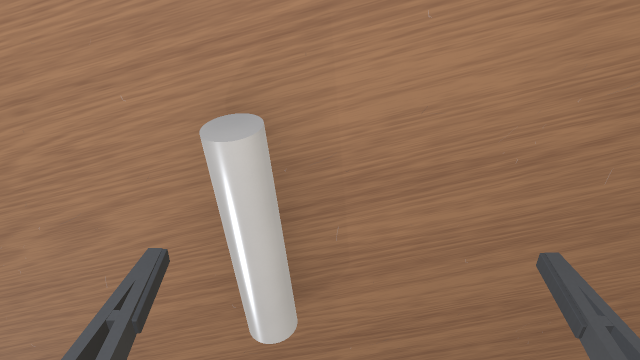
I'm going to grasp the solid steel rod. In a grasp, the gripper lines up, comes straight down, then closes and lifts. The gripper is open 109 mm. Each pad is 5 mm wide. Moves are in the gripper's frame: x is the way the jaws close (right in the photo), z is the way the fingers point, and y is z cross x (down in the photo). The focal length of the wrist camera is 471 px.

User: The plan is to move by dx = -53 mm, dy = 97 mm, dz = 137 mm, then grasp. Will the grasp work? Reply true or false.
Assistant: true

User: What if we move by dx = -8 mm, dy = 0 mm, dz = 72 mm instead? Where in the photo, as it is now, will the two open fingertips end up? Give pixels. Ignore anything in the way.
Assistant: (198, 140) and (454, 143)

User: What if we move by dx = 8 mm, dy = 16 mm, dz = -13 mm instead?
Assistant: (193, 325) and (567, 329)
